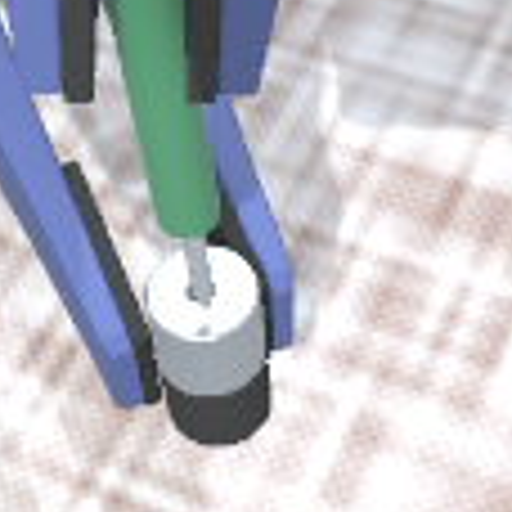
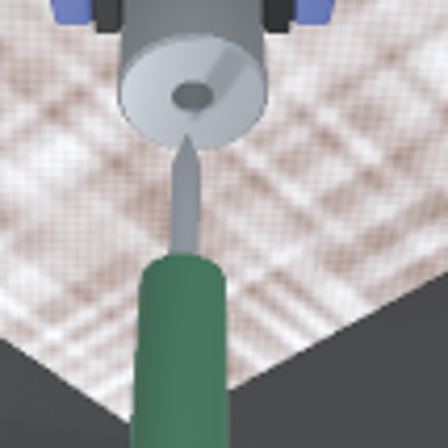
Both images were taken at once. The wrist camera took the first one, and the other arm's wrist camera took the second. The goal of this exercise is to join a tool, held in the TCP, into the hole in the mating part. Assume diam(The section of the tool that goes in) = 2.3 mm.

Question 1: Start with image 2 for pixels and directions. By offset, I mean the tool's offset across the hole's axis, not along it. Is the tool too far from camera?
Yes
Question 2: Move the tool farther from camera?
No
